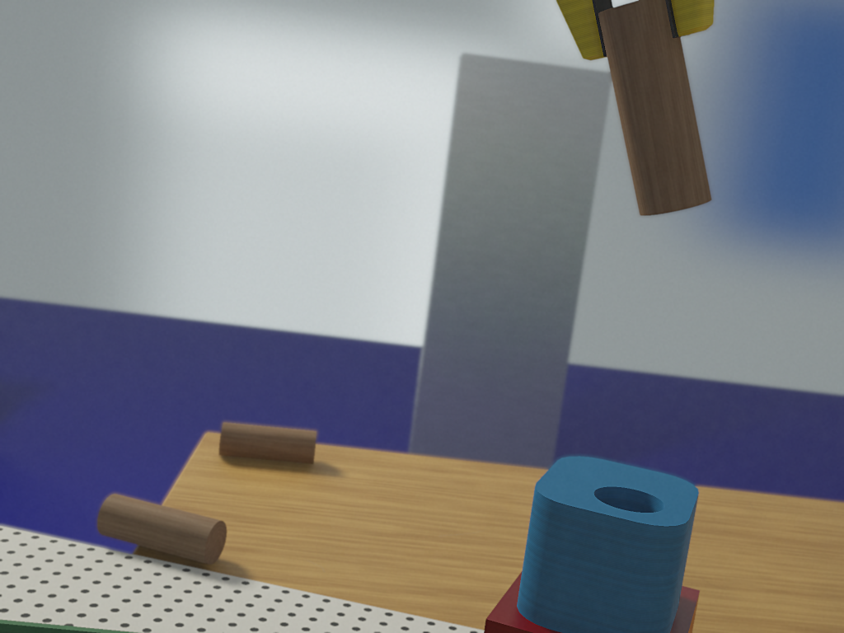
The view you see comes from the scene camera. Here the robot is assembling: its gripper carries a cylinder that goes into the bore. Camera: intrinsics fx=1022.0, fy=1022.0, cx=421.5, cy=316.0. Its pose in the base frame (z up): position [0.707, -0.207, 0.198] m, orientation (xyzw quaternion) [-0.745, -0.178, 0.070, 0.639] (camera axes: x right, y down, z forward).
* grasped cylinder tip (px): (675, 207)
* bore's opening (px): (629, 499)
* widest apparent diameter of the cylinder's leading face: 74 px
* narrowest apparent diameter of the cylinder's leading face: 9 px
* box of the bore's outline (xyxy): [594, 486, 664, 512]
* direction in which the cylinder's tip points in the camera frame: [0.24, 0.96, 0.17]
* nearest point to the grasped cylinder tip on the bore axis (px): (678, 207)
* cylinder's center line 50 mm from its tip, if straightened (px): (707, 19)
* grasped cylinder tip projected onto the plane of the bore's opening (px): (626, 500)
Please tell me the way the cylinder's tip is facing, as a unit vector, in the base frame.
[0.33, 0.13, -0.93]
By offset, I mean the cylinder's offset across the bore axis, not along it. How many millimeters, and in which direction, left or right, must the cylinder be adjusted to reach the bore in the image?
1 mm, right
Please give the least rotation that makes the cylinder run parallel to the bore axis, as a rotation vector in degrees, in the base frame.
[-7, 19, 0]
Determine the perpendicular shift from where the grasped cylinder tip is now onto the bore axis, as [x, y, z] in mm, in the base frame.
[0.6, 1.7, 0.0]
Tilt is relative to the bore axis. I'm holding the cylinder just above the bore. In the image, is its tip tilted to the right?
Yes
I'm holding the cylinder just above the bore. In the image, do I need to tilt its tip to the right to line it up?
No
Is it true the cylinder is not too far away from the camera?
Yes
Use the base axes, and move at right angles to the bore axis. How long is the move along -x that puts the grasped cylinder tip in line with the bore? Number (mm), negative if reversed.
-1
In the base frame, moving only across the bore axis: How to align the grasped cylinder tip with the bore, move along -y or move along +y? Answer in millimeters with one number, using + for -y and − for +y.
-2
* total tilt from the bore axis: 20.8°
